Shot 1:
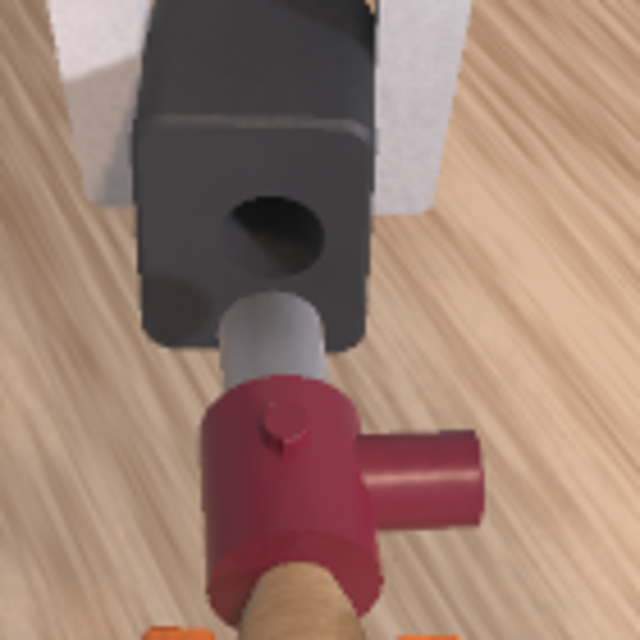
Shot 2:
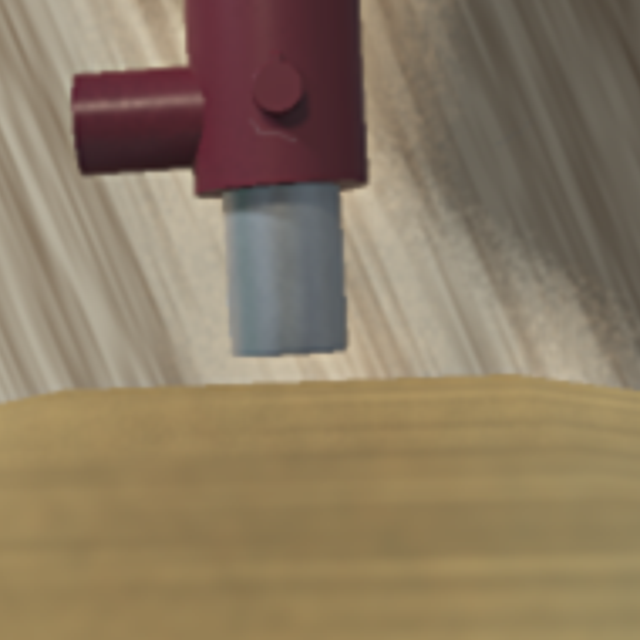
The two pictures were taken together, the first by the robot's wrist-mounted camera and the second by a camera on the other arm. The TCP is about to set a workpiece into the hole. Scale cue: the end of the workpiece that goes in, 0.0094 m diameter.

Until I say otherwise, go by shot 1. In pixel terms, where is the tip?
(269, 327)
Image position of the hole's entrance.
(272, 238)
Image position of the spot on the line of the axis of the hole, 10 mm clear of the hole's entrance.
(268, 310)
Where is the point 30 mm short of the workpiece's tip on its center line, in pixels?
(295, 589)
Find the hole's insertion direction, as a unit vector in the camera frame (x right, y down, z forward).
[0.04, -0.69, 0.72]
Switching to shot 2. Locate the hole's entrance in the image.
(285, 458)
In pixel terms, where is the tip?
(289, 354)
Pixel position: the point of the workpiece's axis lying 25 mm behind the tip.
(273, 39)
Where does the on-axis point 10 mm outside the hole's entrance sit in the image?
(292, 330)
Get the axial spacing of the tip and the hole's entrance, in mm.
8.0 mm
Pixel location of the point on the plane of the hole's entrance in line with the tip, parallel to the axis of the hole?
(284, 453)
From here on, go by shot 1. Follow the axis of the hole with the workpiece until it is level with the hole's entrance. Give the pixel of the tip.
(272, 270)
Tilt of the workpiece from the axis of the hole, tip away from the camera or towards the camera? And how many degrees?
Towards, 0.7°
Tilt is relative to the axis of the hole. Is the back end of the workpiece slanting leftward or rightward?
It slants rightward.
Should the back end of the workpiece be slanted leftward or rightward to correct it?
It should be slanted leftward.
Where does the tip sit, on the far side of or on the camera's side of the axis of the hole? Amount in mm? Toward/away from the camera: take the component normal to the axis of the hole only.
Far side, 3.9 mm
